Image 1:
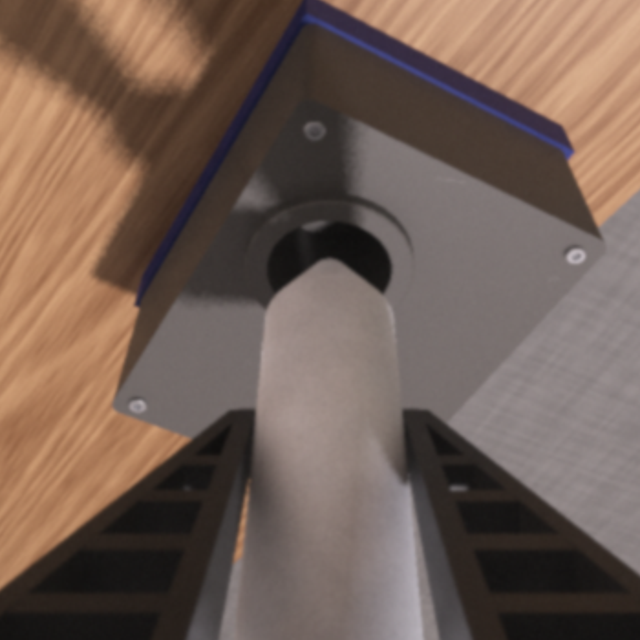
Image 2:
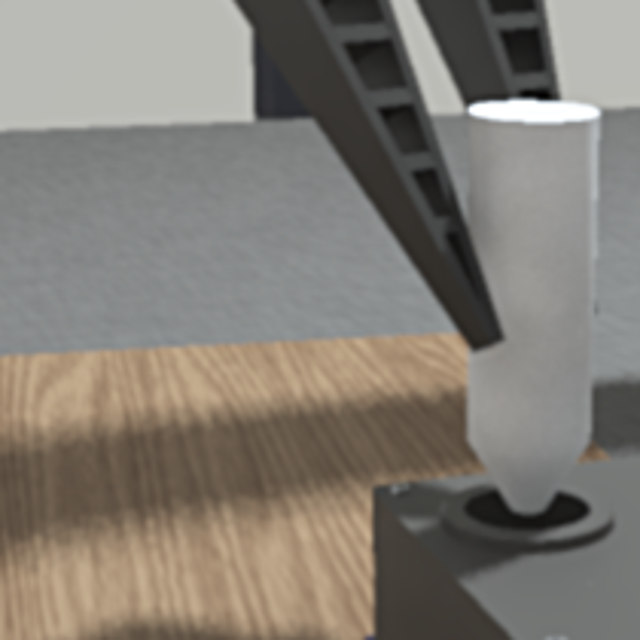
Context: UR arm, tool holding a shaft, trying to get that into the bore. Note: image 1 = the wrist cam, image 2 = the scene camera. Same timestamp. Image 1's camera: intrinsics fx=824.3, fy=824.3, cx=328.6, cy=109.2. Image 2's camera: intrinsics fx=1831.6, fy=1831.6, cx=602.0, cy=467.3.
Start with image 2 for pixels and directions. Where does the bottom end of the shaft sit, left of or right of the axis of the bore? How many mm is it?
right, 0.1 mm
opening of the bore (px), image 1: [329, 271]
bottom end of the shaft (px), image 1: [329, 272]
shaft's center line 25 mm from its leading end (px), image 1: [329, 363]
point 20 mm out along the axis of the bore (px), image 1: [329, 342]
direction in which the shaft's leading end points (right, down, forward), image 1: [0.00, -0.49, 0.87]
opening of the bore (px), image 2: [527, 508]
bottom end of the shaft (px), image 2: [528, 507]
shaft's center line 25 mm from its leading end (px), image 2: [529, 390]
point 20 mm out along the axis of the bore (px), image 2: [528, 414]
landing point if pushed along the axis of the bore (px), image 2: [528, 508]
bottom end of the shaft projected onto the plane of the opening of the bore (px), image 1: [329, 271]
